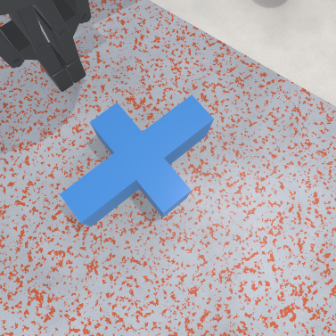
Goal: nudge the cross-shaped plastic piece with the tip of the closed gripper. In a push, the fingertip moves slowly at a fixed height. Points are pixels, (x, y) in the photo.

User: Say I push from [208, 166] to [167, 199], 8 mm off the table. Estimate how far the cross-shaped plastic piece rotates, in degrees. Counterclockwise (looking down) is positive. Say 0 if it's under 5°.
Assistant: -25
